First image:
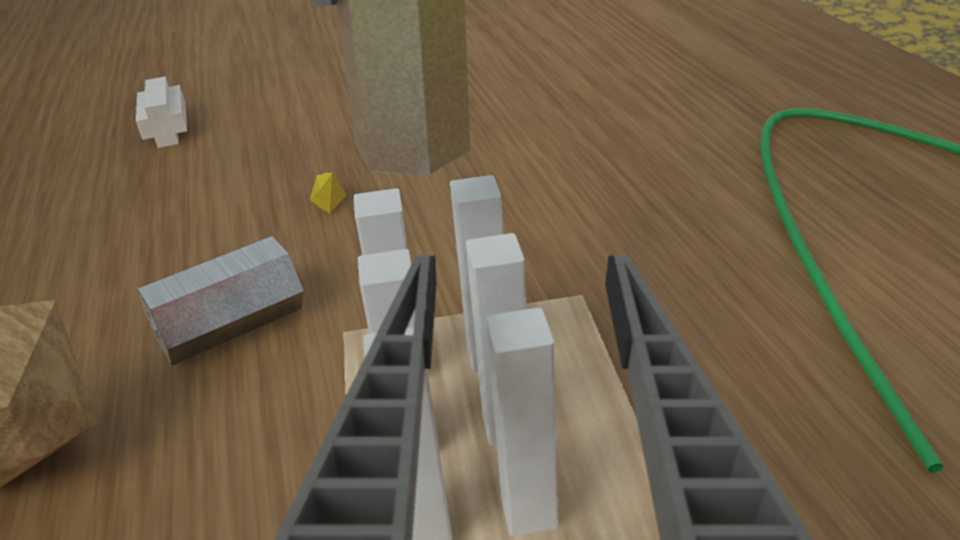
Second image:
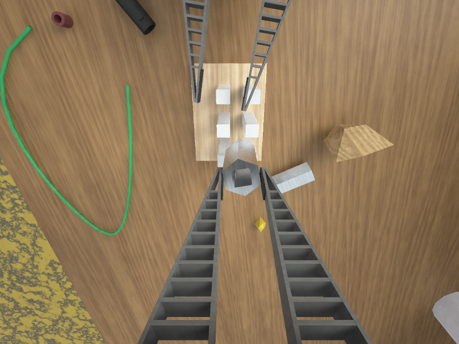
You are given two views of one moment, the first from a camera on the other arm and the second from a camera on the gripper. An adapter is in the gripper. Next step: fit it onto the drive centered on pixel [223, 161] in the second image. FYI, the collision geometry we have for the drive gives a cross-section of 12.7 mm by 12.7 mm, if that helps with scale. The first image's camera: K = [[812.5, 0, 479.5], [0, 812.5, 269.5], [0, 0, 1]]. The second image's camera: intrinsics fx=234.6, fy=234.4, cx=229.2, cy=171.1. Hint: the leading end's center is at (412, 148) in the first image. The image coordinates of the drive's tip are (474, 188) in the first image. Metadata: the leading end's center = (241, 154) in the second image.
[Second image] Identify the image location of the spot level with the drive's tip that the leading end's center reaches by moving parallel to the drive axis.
(240, 146)
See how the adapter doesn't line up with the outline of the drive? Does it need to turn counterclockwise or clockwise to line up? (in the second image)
clockwise
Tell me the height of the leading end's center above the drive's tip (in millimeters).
22.7 mm
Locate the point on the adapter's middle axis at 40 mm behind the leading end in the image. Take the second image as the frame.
(241, 172)
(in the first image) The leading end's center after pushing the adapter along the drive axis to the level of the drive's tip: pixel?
(422, 226)
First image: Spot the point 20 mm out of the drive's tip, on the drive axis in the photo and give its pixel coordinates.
(469, 123)
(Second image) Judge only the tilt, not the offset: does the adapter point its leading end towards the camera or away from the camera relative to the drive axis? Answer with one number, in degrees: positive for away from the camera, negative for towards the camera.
1.3
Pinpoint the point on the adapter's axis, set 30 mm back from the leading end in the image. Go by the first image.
(401, 28)
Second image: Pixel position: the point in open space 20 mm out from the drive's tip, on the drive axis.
(223, 169)
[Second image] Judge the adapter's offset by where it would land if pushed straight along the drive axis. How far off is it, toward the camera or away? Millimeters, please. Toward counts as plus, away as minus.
+14.9 mm
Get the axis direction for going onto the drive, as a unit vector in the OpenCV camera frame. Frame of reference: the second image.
[0.00, -0.41, 0.91]
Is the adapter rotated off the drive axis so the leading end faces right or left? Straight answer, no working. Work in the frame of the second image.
Right
